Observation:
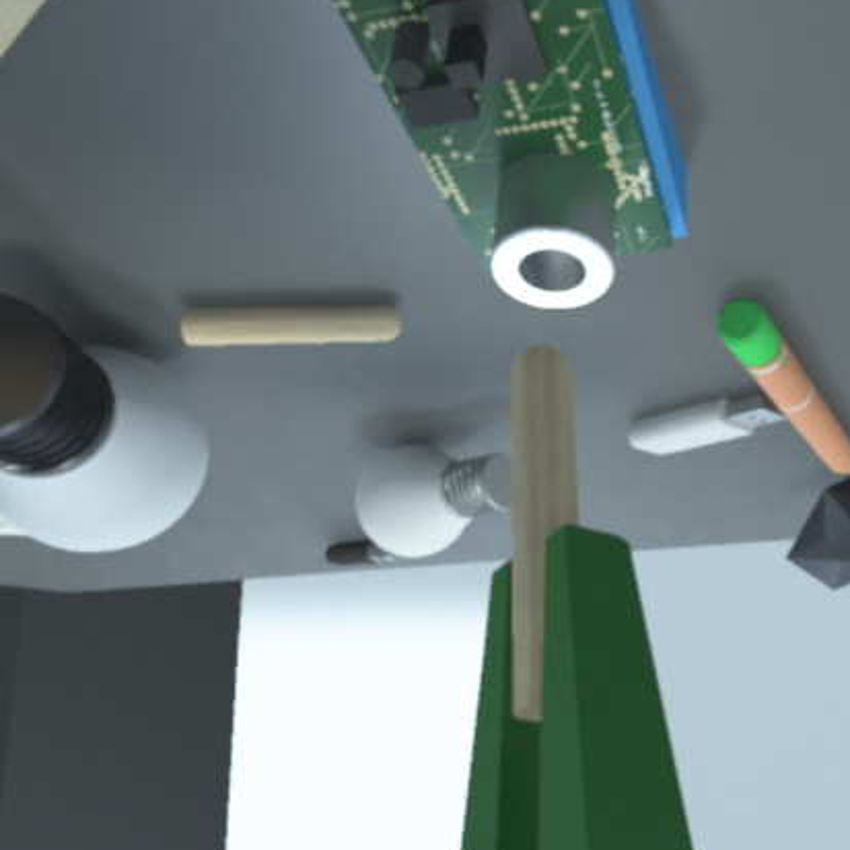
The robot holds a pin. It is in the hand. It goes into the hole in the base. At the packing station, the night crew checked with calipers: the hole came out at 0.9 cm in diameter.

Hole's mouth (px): (552, 271)
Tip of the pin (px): (540, 350)
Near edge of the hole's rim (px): (554, 248)
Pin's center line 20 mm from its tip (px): (545, 508)
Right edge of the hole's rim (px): (587, 274)
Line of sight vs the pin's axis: 55.6 degrees
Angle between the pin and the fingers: 0.0 degrees
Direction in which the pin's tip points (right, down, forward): [-0.06, -0.89, 0.45]
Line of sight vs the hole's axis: 51.6 degrees
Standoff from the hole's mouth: 0.0150 m
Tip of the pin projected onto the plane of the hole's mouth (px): (548, 248)
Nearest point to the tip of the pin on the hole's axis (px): (545, 371)

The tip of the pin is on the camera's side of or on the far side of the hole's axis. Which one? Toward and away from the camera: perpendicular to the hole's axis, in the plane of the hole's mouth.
Camera's side

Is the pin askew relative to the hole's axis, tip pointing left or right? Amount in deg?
Left, 4.8 degrees

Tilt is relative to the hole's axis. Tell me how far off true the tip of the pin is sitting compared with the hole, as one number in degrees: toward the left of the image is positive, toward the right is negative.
4.8°
